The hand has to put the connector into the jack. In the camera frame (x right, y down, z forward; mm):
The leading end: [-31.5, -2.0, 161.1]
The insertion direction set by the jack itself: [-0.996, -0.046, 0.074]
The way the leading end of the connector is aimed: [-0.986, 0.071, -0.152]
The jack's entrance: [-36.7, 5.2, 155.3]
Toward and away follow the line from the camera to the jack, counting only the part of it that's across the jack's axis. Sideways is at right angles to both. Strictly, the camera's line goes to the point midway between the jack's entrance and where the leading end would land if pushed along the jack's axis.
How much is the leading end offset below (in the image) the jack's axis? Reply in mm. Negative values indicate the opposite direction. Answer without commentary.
-7.5
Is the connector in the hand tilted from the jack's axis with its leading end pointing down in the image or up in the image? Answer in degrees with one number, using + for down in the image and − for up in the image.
+7
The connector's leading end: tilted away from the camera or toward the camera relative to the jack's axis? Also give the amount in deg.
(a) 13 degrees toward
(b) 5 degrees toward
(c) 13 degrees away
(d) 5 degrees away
a
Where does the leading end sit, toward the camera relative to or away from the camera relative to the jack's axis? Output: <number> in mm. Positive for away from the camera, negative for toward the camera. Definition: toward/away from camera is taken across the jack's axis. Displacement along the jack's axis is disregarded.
+6.0
